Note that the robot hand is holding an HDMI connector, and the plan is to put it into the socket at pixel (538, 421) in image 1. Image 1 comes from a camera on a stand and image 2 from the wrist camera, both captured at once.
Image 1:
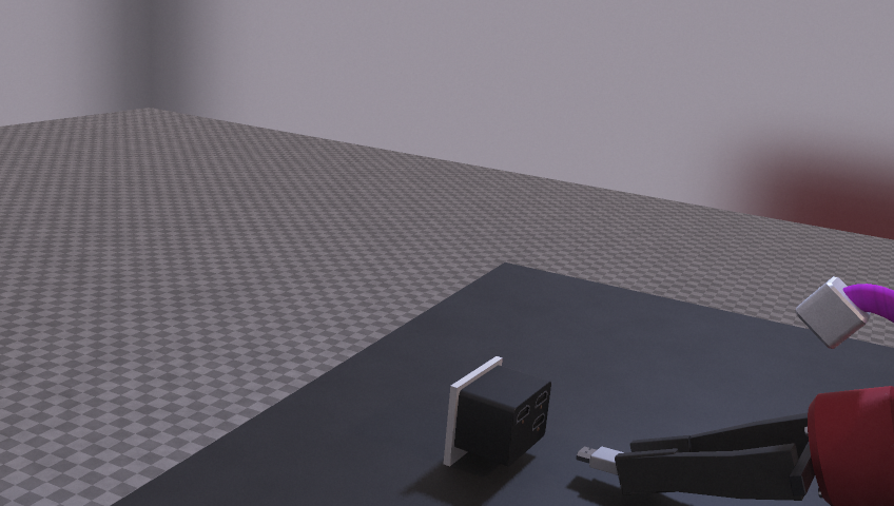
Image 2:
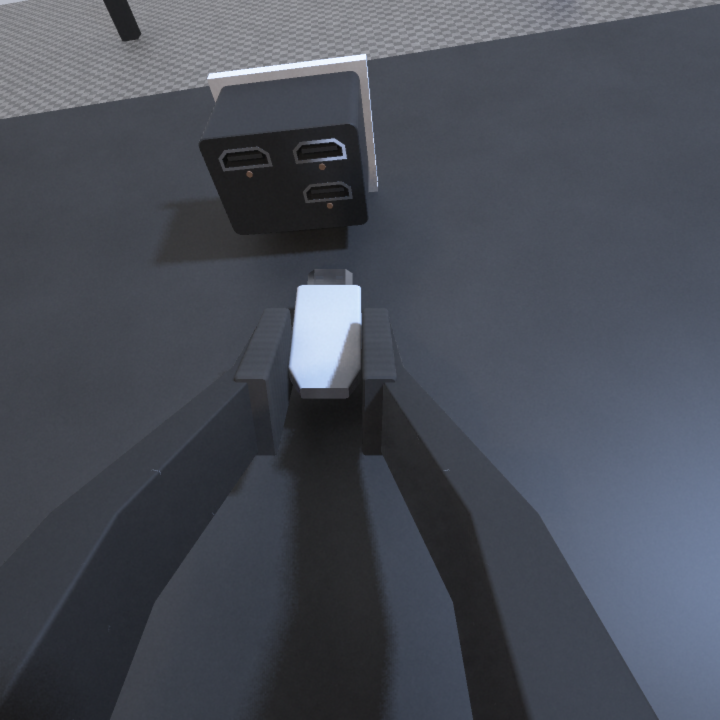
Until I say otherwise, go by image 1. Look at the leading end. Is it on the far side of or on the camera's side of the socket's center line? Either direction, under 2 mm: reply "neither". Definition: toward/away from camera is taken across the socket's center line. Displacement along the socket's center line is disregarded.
far side
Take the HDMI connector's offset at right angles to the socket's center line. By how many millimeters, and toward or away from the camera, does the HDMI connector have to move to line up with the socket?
6 mm toward the camera.
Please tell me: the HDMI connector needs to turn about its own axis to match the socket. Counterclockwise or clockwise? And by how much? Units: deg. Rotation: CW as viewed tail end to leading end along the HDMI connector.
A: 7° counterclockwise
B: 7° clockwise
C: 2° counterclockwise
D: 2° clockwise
A
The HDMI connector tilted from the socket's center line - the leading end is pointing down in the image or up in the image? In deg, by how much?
3° down
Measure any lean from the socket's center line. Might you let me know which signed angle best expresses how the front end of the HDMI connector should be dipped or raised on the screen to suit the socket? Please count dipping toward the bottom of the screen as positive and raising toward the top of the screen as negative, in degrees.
-3°
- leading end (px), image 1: x=580, y=452
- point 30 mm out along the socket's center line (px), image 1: x=586, y=436
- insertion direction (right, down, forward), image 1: [-0.86, -0.22, 0.47]
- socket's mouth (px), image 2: x=327, y=192
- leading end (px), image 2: x=330, y=274
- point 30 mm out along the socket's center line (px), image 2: x=321, y=252
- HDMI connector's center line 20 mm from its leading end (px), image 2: x=328, y=319
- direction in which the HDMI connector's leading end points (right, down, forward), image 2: [-0.01, -0.78, 0.62]
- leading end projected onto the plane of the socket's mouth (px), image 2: x=334, y=219
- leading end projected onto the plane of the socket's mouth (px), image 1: x=537, y=437
